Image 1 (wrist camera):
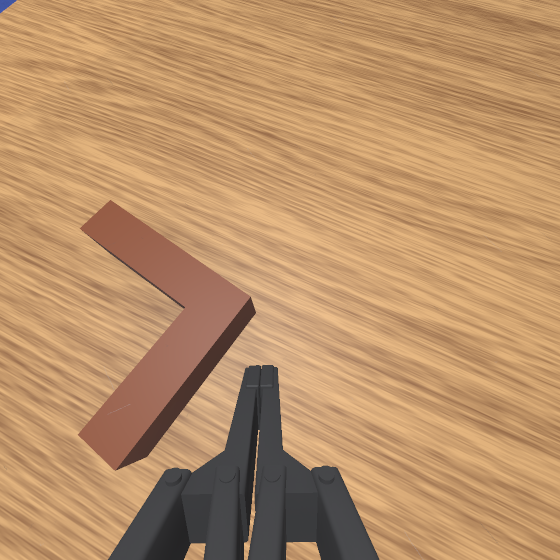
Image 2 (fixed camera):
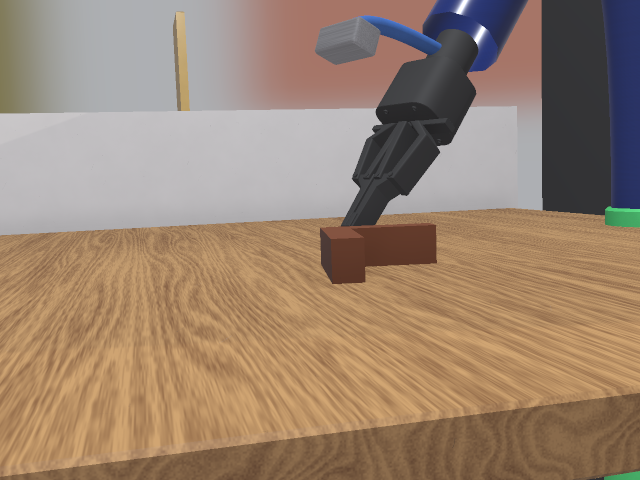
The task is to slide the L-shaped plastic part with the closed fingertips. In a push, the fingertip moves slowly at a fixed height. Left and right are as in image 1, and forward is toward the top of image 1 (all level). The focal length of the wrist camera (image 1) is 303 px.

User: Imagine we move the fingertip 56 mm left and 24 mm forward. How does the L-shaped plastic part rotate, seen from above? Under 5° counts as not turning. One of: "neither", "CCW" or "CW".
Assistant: CW

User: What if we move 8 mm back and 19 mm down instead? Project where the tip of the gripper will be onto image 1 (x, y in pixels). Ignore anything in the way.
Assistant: [264, 403]
